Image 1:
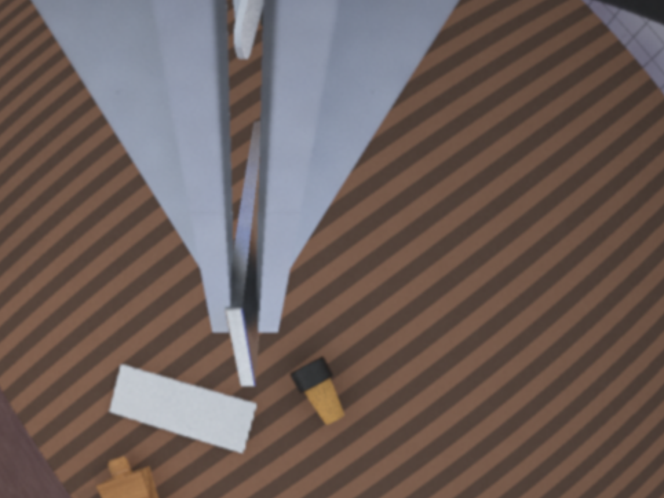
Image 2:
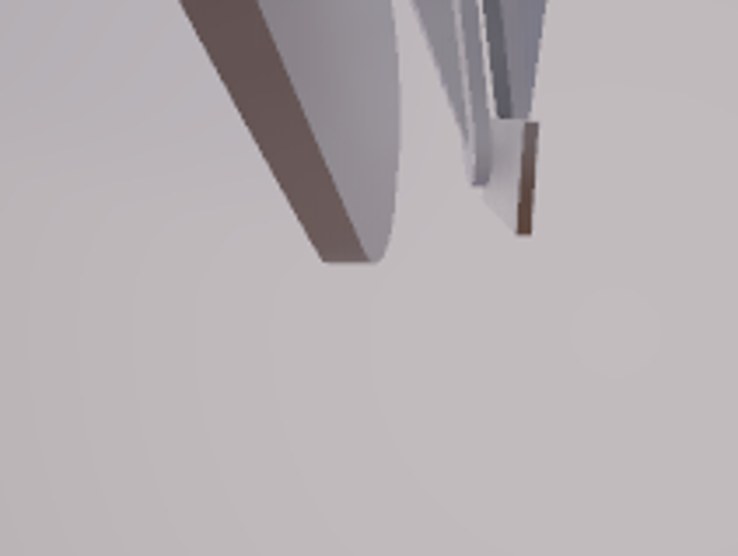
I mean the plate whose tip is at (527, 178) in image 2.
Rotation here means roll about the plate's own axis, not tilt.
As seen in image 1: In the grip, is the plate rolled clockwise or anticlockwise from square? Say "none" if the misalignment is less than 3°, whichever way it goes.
anticlockwise
